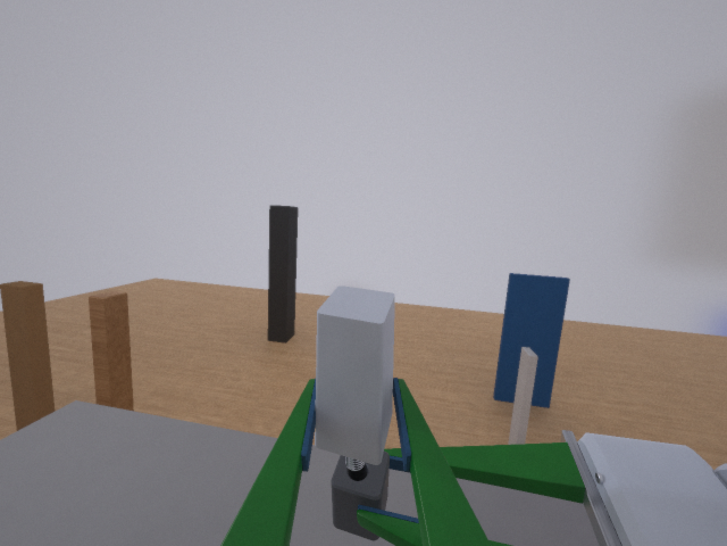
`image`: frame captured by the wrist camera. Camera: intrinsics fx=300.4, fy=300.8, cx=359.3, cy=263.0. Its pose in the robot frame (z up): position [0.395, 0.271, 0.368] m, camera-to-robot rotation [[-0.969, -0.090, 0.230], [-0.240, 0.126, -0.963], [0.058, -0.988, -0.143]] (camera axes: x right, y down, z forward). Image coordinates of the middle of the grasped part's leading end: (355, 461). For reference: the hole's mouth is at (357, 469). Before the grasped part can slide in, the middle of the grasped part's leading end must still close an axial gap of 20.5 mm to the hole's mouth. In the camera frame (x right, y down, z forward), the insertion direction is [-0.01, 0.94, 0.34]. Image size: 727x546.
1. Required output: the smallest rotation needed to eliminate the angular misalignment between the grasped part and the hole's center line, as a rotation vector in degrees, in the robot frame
[0, 1, 0]
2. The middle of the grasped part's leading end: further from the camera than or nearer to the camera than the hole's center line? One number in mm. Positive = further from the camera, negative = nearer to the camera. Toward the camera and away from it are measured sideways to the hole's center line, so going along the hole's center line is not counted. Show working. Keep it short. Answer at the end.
Tip at (355, 461), hole at (357, 469)
Gap along the axis ≈ 20.5 mm
Pushed straight in, it lands at (355, 489)
Its miss has a component of 20.0 px nearer to the camera
Scale that way ≈ 1.87 px/mm
Offset = 20.0 / 1.87 = 10.7 mm
Answer: -10.7
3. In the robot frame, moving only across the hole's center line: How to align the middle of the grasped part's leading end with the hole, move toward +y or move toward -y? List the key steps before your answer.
Move to the right ≈ 1.5 mm, along [-0.97, -0.25, 0.05]
Move further from the camera ≈ 10.7 mm, along [0.25, -0.95, 0.20]
y: 1.5 × -0.25 + 10.7 × -0.95 = -10.5 mm
Answer: -y
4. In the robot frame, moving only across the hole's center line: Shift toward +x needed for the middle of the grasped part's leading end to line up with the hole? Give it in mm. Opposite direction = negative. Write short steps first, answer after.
Move to the right ≈ 1.5 mm, along [-0.97, -0.25, 0.05]
Move further from the camera ≈ 10.7 mm, along [0.25, -0.95, 0.20]
x: 1.5 × -0.97 + 10.7 × 0.25 = 1.2 mm
Answer: 1.2
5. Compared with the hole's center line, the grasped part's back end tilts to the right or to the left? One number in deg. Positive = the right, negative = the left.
1
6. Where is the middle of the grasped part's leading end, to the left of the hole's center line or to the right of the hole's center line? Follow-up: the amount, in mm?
1.5 mm left
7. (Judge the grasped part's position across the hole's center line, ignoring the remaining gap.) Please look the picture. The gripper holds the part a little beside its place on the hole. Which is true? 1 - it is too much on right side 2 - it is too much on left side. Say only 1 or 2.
2
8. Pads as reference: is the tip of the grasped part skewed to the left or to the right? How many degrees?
1 degree left
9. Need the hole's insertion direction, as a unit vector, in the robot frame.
[0.00, -0.21, -0.98]
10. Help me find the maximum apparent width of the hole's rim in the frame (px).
20
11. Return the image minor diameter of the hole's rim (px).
20
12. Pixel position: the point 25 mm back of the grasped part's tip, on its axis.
(355, 424)
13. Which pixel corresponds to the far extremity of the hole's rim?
(357, 460)
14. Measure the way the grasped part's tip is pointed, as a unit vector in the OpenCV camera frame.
[-0.02, 0.94, 0.35]
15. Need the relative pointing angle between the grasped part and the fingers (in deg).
90
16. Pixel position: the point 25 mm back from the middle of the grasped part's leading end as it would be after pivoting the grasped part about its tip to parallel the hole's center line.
(355, 424)
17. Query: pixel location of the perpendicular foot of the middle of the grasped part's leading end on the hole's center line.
(358, 442)
